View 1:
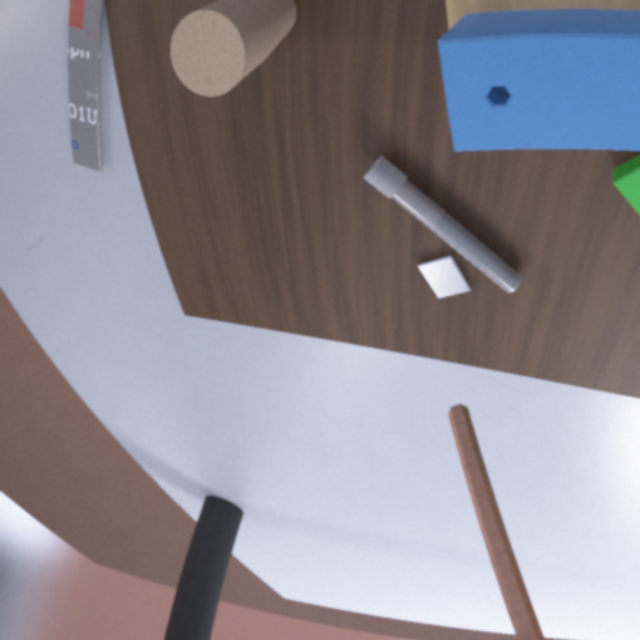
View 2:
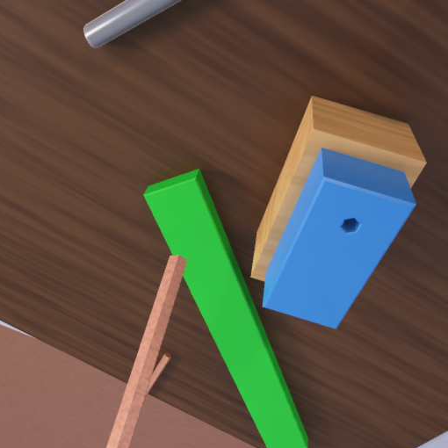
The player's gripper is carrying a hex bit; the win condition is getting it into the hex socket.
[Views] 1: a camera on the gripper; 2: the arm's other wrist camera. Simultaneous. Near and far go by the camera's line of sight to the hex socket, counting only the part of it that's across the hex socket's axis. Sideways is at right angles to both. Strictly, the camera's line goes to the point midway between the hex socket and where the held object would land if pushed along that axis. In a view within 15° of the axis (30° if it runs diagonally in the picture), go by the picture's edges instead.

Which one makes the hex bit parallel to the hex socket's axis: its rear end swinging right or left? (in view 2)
right
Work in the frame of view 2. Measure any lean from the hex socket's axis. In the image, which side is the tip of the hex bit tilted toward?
Right
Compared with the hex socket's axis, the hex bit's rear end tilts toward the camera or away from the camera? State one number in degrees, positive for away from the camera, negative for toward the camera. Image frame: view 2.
+22.9
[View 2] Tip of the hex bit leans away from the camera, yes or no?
No
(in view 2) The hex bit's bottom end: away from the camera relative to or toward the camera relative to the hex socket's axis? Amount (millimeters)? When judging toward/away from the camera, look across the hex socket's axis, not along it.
toward, 17.5 mm
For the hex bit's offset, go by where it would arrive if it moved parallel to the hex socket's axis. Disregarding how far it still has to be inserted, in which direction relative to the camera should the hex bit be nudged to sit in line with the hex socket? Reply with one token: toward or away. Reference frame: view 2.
away
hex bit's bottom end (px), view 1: (457, 409)
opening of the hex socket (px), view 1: (498, 96)
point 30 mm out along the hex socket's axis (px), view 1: (460, 166)
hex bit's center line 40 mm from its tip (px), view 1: (514, 593)
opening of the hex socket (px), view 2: (350, 226)
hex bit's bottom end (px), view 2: (178, 259)
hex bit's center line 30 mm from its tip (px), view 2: (136, 391)
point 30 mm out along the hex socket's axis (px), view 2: (359, 287)
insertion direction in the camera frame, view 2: [0.21, -0.64, 0.74]
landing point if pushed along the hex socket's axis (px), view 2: (210, 168)
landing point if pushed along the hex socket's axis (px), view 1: (498, 257)
